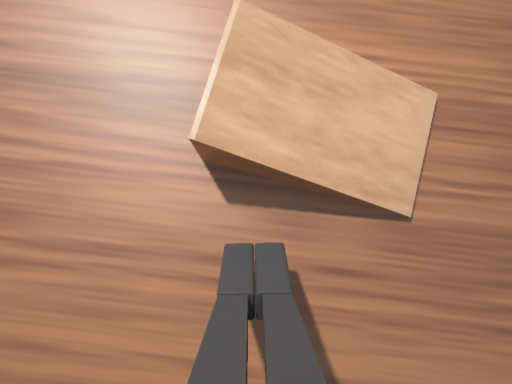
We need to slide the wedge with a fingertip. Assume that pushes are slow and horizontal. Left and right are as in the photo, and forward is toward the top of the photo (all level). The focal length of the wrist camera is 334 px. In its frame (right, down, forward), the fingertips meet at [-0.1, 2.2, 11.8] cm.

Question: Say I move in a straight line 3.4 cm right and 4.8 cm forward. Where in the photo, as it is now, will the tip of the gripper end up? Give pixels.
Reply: [345, 125]

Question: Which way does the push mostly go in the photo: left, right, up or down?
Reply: up

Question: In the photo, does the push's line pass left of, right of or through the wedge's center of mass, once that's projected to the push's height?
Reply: Right of it

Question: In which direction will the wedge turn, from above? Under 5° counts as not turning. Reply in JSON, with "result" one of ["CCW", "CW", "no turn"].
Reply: {"result": "CCW"}

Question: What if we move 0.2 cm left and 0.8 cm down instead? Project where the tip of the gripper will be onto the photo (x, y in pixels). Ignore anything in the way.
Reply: [247, 254]

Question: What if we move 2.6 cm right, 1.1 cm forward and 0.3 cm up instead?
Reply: [330, 223]

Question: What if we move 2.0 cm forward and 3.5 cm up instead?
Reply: [254, 179]
